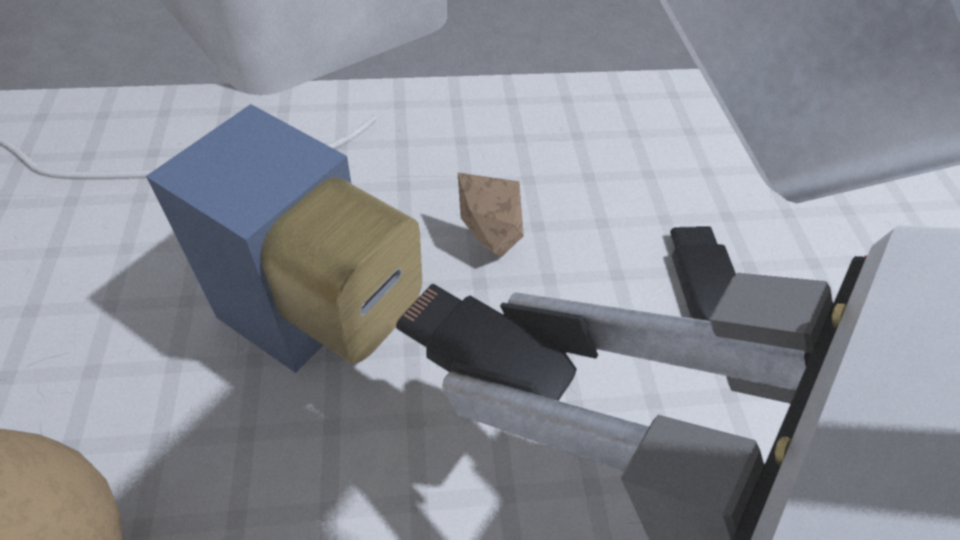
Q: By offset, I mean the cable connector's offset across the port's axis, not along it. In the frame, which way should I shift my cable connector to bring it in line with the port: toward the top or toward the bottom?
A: bottom
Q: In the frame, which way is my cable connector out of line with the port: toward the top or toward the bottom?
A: top
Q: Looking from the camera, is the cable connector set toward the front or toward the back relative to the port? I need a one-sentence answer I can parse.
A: It is set toward the front.
